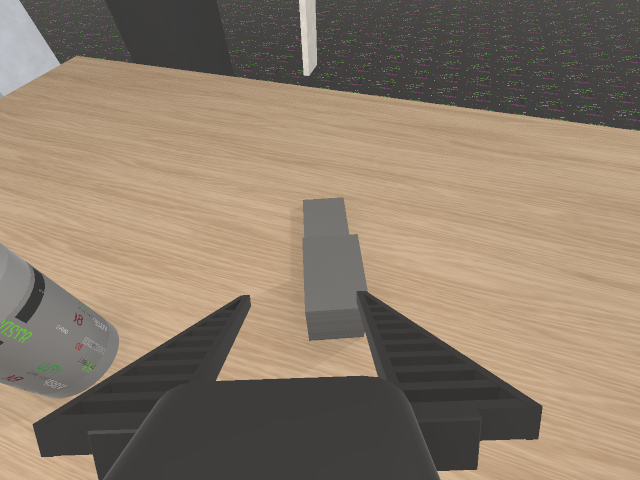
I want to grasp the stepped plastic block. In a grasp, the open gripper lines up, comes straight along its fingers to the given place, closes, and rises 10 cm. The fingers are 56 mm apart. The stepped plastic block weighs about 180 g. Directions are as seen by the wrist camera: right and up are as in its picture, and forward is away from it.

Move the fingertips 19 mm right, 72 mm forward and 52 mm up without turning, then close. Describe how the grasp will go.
The fingers miss it, and close on air.
